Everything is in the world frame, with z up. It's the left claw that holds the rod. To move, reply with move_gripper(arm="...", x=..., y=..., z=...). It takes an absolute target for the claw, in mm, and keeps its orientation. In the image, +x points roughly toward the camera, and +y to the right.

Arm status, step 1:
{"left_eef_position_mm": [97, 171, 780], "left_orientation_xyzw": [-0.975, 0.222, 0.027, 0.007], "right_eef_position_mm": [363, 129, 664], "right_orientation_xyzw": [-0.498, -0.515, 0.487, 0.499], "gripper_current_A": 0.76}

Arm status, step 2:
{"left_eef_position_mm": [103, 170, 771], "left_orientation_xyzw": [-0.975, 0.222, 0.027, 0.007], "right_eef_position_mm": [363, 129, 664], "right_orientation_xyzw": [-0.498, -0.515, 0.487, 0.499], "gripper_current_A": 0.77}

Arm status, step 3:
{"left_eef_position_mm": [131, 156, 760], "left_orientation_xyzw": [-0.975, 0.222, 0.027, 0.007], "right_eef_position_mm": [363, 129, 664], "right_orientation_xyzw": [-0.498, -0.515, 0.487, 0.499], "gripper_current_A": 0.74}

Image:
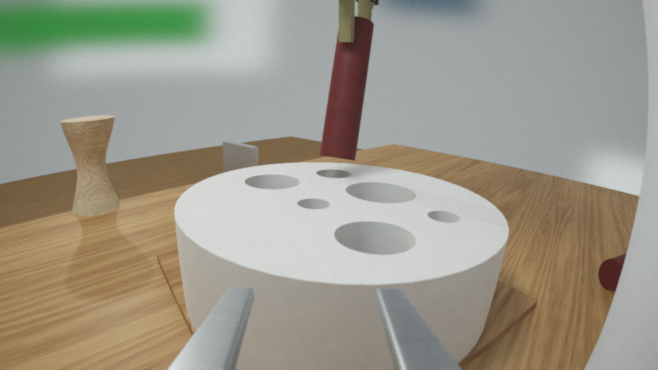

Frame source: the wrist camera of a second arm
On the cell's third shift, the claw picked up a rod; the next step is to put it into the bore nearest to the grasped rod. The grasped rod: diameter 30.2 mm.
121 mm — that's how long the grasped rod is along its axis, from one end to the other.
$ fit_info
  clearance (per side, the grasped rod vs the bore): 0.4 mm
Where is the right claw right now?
[363, 129, 664]
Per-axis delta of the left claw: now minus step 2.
[28, -14, -11]
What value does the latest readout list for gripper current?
0.74 A
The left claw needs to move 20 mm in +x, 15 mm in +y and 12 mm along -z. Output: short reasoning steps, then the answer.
Now at [131, 156, 760]
Move by [20, 15, -12]
x: 131 + 20 = 151
y: 156 + 15 = 171
z: 760 - 12 = 748
Final answer: move_gripper(arm="left", x=151, y=171, z=748)
